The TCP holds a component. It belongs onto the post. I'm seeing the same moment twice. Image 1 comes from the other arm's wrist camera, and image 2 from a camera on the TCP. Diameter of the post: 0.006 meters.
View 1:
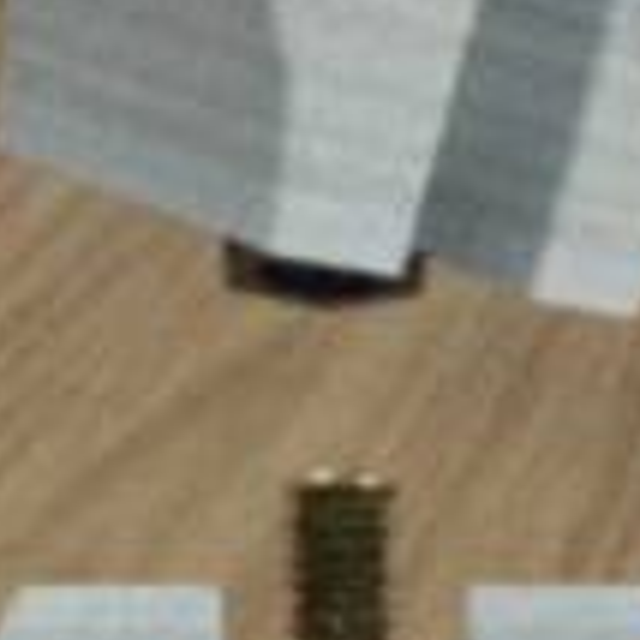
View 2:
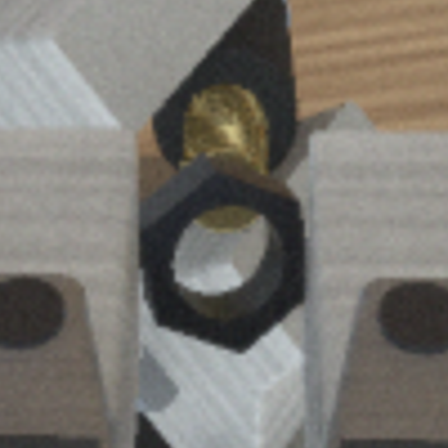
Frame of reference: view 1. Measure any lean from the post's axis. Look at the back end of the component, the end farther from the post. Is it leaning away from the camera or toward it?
Away

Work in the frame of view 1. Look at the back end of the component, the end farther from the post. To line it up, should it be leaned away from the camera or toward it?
Toward it

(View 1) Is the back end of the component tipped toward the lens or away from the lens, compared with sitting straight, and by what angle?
Away from the lens, 12°

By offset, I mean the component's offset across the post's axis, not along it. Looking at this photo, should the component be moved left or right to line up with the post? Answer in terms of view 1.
It should be moved right.

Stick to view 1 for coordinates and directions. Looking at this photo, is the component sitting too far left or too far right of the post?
It's sitting too far left.
